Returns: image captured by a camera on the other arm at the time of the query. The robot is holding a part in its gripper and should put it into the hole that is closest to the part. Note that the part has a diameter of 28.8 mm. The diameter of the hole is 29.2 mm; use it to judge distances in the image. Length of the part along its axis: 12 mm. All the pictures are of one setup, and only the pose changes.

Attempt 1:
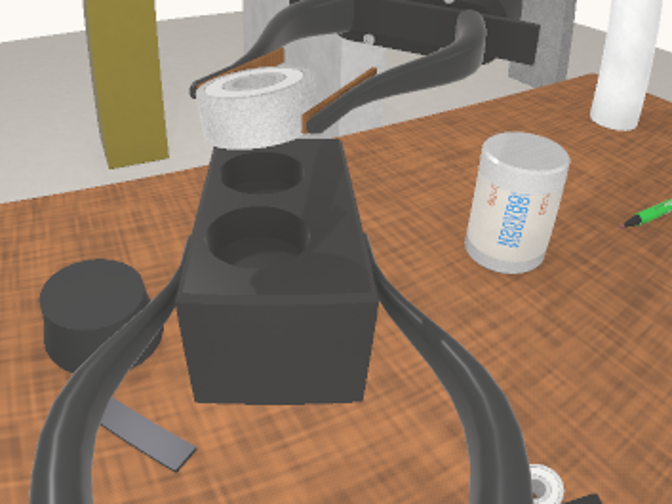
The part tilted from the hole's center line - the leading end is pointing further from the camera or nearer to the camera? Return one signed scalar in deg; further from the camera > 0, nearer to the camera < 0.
-6
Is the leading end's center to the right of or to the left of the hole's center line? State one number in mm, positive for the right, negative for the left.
2.0
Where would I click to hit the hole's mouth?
(257, 234)
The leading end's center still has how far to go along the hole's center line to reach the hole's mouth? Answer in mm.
33.6 mm

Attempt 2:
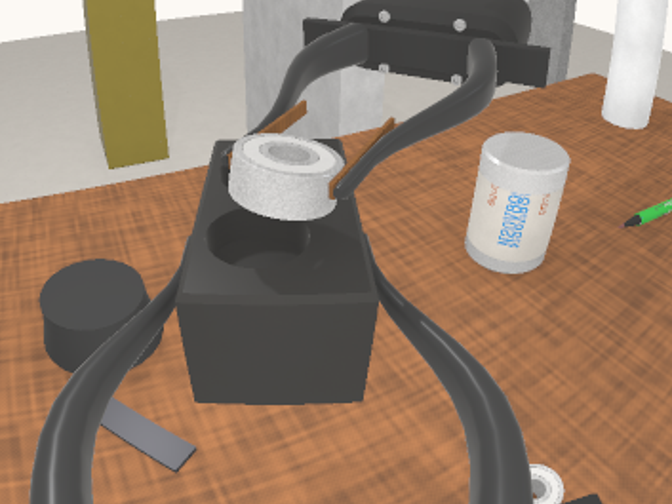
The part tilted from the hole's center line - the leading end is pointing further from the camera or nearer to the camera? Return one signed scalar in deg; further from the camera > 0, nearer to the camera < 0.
-6
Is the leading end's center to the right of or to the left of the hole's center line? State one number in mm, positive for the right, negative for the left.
7.0
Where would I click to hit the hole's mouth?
(257, 234)
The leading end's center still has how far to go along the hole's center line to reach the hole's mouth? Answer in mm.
13.9 mm

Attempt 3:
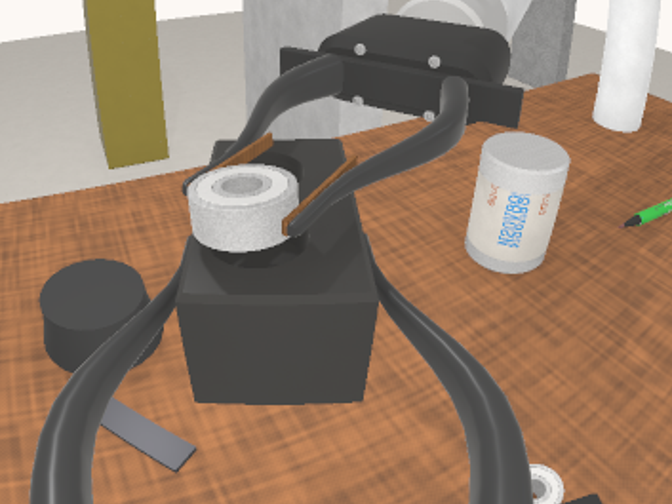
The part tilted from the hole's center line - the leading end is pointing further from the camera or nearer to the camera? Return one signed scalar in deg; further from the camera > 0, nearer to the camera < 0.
-7
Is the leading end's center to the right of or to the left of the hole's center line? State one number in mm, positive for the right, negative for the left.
-3.0
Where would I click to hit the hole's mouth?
(257, 234)
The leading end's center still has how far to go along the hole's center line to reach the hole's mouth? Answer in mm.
5.8 mm
